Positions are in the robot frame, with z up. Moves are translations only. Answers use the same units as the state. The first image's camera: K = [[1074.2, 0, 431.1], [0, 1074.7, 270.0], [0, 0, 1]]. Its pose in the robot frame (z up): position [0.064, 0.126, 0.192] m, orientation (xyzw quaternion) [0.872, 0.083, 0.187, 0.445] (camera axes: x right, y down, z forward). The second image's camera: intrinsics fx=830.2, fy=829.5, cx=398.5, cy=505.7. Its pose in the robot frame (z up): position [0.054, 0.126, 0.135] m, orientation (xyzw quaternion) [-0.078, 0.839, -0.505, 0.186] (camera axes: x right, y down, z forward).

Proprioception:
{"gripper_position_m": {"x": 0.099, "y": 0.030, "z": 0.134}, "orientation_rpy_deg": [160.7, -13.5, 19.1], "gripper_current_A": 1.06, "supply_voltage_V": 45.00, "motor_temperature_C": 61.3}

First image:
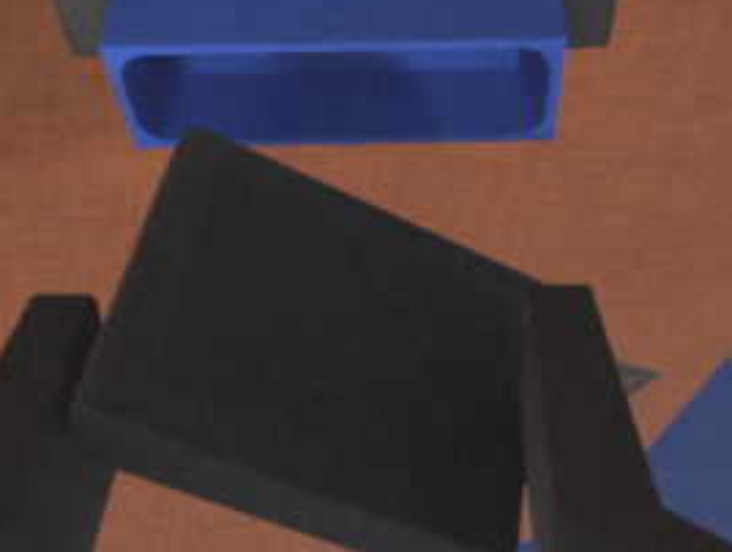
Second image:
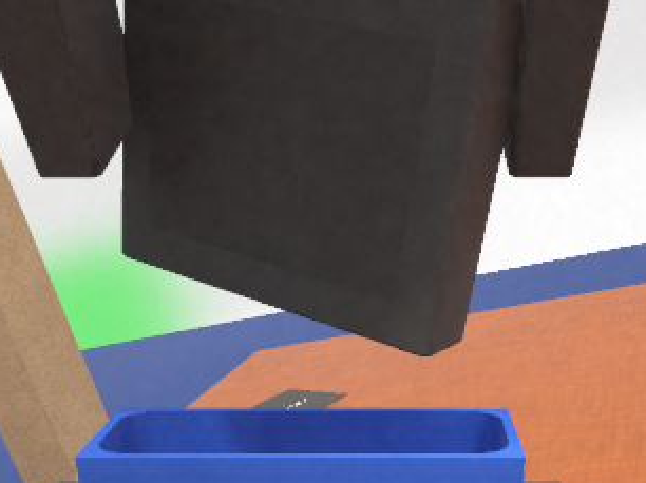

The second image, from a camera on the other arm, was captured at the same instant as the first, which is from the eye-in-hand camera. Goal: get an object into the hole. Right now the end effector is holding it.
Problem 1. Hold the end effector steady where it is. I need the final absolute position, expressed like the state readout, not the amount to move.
{"x": 0.099, "y": 0.030, "z": 0.134}
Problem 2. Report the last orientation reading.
[160.7, -13.5, 19.1]
